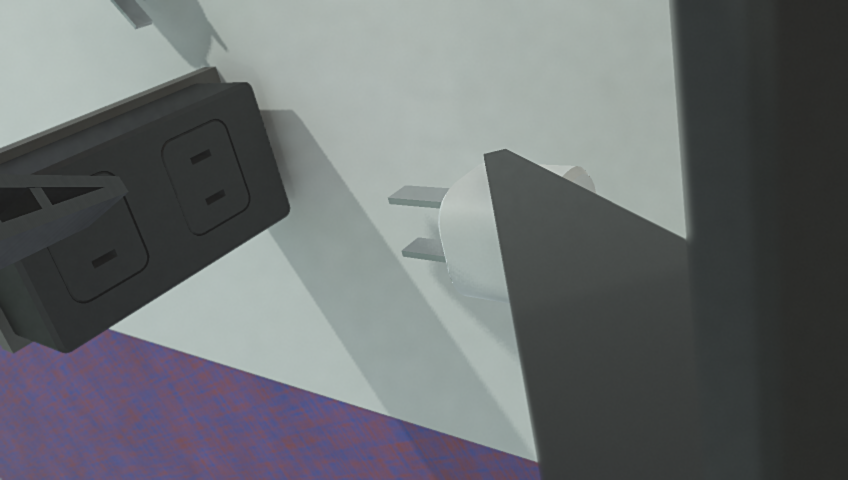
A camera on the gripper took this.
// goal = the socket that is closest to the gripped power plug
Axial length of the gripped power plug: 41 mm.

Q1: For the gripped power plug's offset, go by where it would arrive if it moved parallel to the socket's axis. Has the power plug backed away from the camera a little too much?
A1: No
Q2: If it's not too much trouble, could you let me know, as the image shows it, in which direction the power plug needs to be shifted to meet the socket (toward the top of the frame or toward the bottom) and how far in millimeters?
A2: Toward the top of the frame, 6 mm
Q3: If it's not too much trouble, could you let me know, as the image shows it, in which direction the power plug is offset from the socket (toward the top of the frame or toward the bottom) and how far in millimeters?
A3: Toward the bottom of the frame, 6 mm
